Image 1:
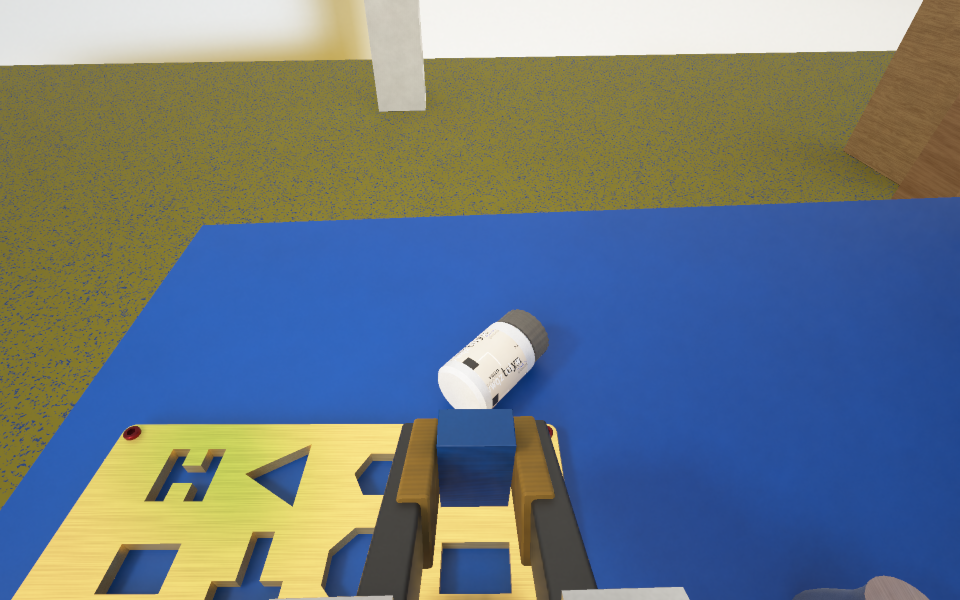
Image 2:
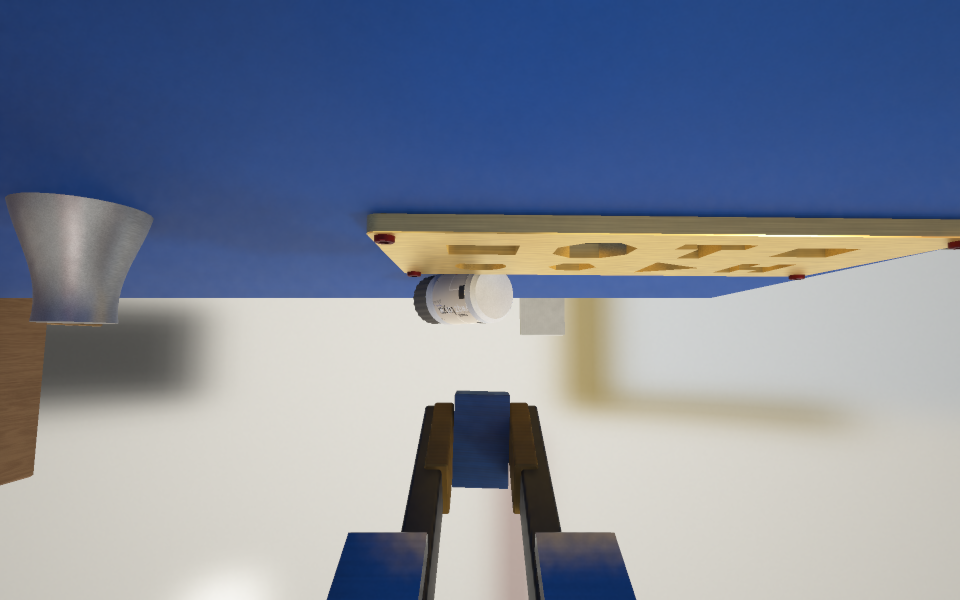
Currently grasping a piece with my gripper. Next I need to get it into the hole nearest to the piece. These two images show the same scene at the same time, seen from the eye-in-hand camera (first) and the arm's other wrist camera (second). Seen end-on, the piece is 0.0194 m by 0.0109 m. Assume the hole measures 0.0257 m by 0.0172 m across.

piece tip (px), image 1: (474, 488)
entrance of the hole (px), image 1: (475, 567)
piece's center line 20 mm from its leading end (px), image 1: (475, 452)
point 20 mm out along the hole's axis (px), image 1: (475, 544)
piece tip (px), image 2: (482, 392)
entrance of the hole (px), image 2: (482, 250)
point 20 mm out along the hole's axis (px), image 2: (482, 304)
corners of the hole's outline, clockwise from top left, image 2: (445, 244), (520, 245), (515, 254), (448, 254)
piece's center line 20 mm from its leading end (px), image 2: (480, 449)
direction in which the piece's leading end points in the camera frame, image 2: [0.03, -1.00, 0.09]
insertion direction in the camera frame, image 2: [0.01, -1.00, 0.09]
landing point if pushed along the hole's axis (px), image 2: (483, 251)
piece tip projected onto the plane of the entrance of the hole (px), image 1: (474, 557)
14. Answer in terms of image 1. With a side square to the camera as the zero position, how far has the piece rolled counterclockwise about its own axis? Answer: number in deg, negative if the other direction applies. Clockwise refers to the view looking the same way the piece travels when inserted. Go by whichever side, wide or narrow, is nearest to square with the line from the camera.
3
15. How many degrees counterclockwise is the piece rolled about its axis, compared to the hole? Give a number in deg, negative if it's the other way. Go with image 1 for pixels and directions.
1
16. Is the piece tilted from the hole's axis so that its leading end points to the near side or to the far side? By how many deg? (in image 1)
0 degrees
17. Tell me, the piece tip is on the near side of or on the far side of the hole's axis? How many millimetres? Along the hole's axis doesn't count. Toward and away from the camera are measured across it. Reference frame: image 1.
far side, 3.3 mm
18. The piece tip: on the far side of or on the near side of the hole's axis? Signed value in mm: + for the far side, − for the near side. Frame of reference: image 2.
3.3
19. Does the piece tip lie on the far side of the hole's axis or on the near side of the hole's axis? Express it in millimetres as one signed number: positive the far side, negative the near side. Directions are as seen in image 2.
3.3
